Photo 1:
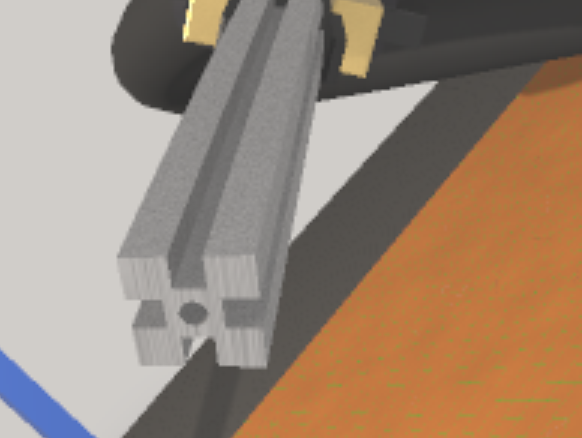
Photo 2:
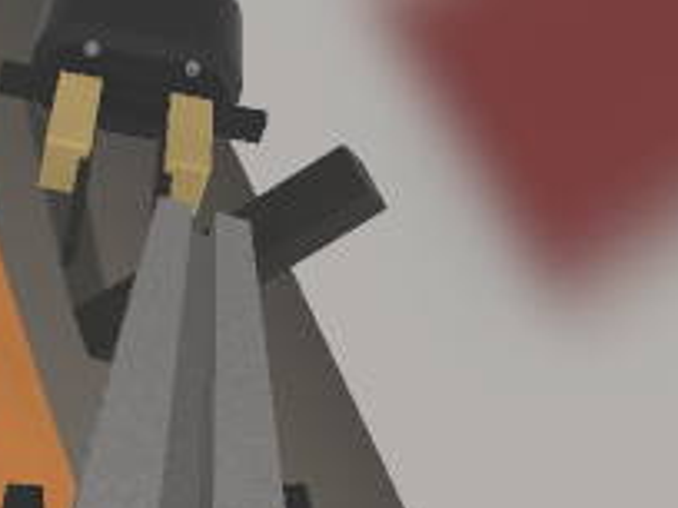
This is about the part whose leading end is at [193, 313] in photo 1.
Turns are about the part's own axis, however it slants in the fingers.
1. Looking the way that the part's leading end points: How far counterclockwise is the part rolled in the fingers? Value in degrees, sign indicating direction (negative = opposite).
-16.0

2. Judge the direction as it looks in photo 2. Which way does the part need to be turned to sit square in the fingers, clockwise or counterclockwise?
counterclockwise

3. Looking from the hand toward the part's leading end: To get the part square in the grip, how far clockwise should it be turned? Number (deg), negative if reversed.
-16.0

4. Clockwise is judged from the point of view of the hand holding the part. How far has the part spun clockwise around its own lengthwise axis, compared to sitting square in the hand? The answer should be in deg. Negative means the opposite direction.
16.0
